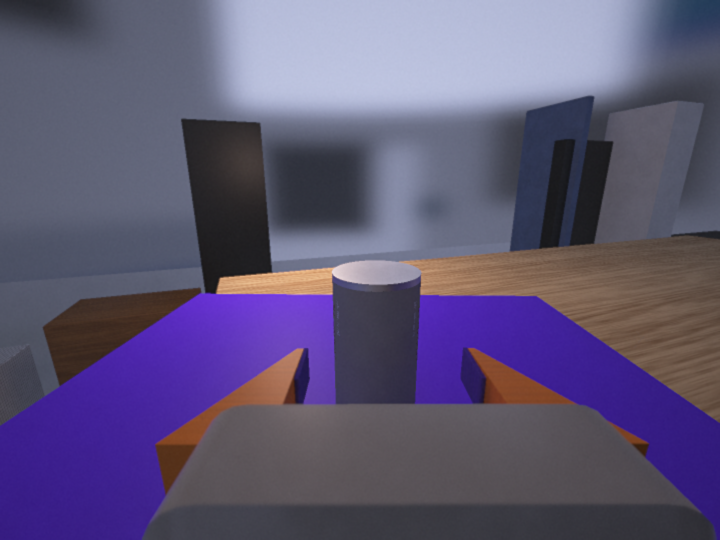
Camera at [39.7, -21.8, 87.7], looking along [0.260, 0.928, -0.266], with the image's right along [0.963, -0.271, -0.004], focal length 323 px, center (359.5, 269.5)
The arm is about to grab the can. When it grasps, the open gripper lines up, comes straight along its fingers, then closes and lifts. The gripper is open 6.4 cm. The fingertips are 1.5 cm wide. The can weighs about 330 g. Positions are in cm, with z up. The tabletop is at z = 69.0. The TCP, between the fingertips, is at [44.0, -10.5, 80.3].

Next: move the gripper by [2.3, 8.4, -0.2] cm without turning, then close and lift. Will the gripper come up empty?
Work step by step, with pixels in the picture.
Open fingertips: [328, 296] and [422, 296]
Their height above the table: 11.1 cm
Way in: clear.
The fingers overlap it by 0.8 cm from their tips.
They meet a corner or a slope.
That's too steep for friction to hold.
Answer: Yes

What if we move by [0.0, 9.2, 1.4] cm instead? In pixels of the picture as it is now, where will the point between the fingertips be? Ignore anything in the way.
[338, 272]

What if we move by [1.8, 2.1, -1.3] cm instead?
[404, 358]

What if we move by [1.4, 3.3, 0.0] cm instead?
[388, 326]

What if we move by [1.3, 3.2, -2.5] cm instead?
[387, 368]

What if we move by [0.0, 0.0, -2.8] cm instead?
[384, 419]

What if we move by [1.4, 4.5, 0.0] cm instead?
[381, 317]

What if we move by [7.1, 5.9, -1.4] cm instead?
[455, 318]

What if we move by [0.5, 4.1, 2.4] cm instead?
[369, 280]
